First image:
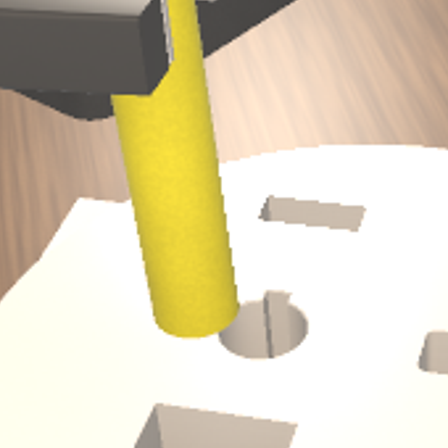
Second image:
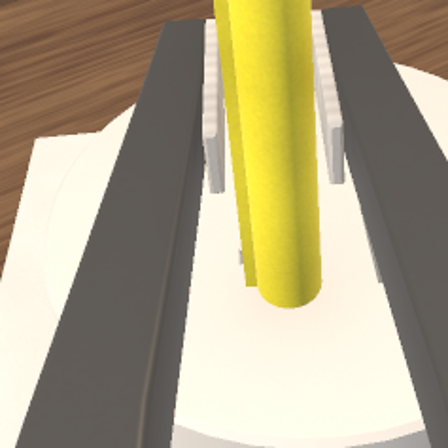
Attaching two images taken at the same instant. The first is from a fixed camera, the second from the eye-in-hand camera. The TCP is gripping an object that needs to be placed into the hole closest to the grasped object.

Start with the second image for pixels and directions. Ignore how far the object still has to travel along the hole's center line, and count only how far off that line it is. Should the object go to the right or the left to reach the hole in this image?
The left
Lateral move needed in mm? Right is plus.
-1.2 mm
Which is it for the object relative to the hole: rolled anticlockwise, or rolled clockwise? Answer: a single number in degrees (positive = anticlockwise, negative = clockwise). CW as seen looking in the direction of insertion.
-9
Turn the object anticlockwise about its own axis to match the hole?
Yes
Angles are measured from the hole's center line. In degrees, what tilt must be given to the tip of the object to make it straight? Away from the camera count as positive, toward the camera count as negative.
-2°
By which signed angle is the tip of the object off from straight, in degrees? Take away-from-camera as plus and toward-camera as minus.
+2°
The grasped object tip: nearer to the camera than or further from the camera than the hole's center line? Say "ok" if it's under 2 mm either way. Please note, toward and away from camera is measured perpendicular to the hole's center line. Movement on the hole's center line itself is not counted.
Nearer
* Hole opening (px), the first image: (263, 327)
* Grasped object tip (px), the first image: (197, 312)
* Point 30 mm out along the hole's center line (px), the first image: (247, 171)
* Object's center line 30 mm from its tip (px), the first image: (170, 154)
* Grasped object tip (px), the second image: (289, 283)
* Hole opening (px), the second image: (281, 252)
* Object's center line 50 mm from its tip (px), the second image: (275, 92)
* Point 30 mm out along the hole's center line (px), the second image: (273, 146)
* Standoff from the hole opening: 2.0 mm
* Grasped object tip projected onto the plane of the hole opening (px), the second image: (289, 289)
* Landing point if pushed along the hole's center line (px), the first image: (198, 322)
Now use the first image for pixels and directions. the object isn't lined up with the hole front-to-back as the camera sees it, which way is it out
back, away from the camera
